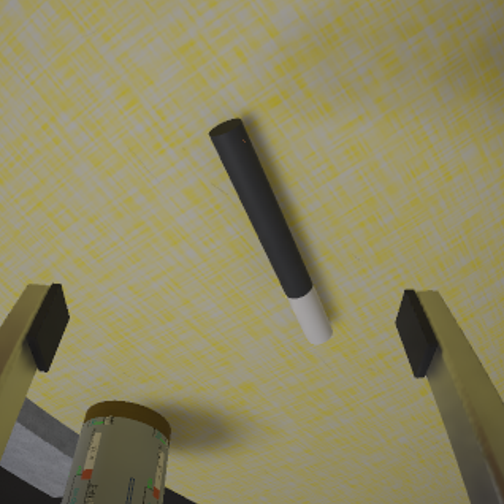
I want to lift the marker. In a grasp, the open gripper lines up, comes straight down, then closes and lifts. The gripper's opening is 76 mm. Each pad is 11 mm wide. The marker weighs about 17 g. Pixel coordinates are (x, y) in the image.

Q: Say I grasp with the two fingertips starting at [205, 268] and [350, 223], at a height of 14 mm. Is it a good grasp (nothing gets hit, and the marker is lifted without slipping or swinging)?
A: No
